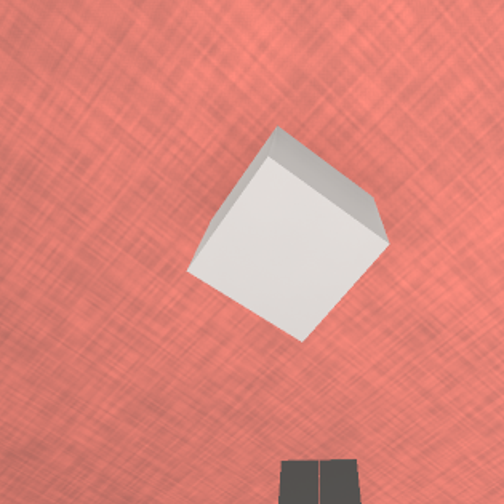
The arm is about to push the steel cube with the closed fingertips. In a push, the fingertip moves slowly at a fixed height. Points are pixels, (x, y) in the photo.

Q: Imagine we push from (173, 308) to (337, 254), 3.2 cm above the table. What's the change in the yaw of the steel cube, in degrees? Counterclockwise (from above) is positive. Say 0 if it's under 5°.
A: 38
